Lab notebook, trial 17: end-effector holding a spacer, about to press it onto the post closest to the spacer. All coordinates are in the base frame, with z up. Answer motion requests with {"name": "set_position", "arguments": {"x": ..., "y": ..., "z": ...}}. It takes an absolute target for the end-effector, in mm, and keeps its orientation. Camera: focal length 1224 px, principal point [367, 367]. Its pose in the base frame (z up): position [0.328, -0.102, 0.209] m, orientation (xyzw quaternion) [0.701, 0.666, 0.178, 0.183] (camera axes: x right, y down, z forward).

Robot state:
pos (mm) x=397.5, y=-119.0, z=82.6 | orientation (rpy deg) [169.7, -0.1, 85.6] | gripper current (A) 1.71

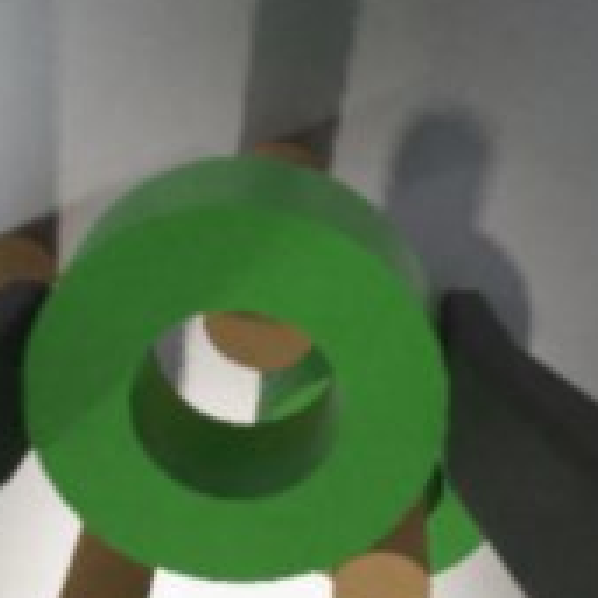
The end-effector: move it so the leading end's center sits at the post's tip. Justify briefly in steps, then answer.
Now at x=397.5, y=-119.0, z=82.6
Move by x=4.4, y=0.2, z=-13.4
x: 397.5 + 4.4 = 401.9
y: -119.0 + 0.2 = -118.8
z: 82.6 - 13.4 = 69.2
=> {"name": "set_position", "arguments": {"x": 401.9, "y": -118.8, "z": 69.2}}

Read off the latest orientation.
[169.7, -0.1, 85.6]
